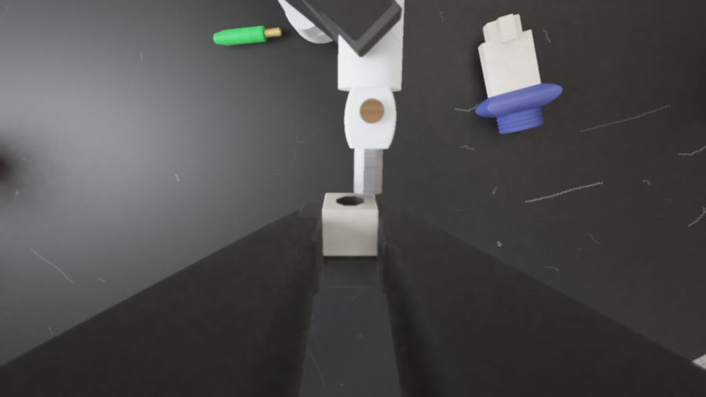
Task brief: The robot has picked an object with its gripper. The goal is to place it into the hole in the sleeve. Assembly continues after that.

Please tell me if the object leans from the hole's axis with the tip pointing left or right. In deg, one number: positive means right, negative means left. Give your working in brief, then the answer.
Tip at [367, 192]
30 mm back along its center line: [369, 98]
If it were straight, that would be at [369, 98]
The difference has a component of 0.9 px right
At about 3.25 px/mm, that's 0.9 / 3.25 = 0.3 mm
Its back end leans asin(0.3 / 30) = 1° that way, so its tip points left
Final answer: -1
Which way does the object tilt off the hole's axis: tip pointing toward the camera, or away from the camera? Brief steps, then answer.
If it were straight, the object would be seen about 72° from end-on
It's seen about 81° from end-on
Its back end leans 81 - 72 = 9° away from the camera, so its tip points toward the camera
Final answer: toward
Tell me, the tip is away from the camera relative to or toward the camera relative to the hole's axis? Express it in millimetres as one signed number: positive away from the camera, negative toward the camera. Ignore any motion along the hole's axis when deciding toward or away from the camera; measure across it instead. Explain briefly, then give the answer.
Tip at [367, 192], hole at [350, 200]
Gap along the axis ≈ 2.6 mm
Pushed straight in, it lands at [367, 200]
Its miss has a component of 0.7 px away from the camera
Scale that way ≈ 1.02 px/mm
Offset = 0.7 / 1.02 = 0.7 mm
Final answer: 0.7
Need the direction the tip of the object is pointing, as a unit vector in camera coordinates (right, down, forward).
[-0.01, 0.99, 0.15]
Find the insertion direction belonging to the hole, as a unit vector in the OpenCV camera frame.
[0.00, 0.95, 0.31]
